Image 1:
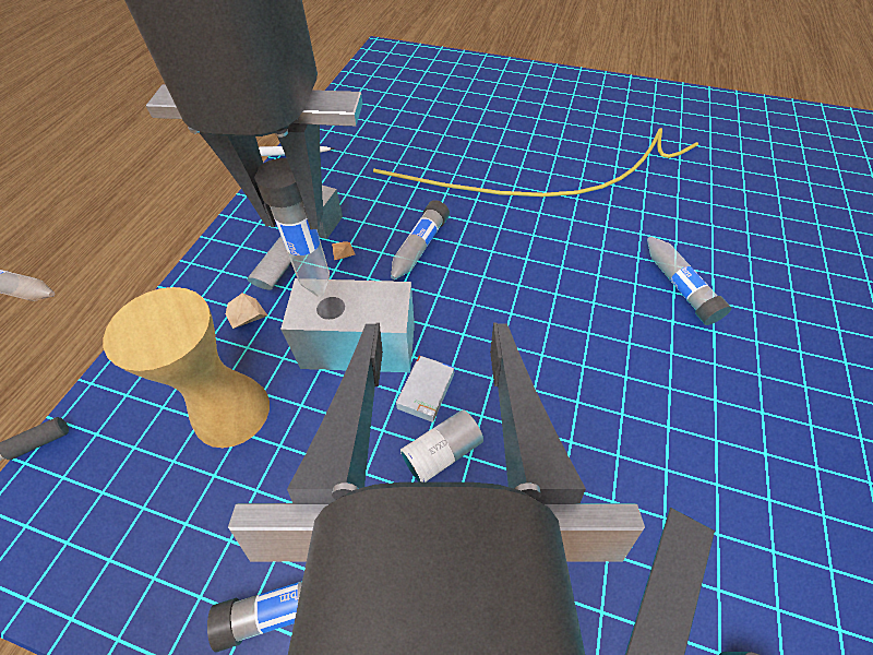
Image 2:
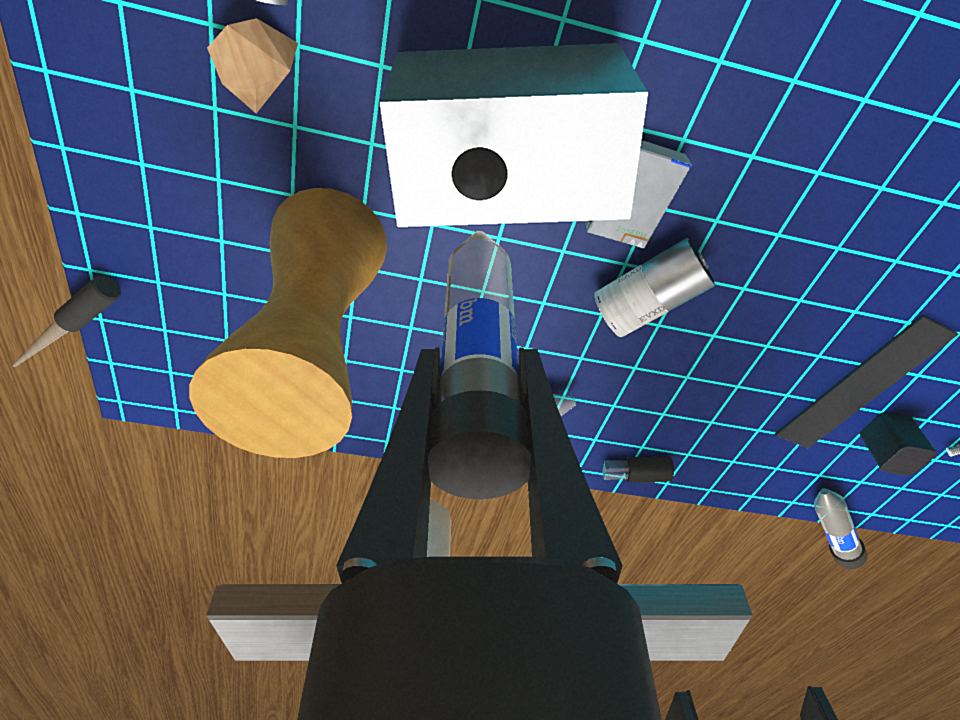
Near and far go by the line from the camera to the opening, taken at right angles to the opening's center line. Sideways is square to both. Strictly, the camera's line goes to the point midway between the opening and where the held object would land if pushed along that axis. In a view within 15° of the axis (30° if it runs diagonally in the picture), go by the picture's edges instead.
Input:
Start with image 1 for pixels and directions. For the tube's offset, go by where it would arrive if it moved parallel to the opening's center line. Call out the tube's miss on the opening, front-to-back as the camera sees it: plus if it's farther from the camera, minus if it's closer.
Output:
-8 mm
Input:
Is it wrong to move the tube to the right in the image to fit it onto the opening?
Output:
No
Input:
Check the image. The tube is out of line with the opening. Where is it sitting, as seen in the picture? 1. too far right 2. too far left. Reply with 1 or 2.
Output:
2
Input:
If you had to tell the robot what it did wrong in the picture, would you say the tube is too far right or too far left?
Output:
I'd say it's too far left.
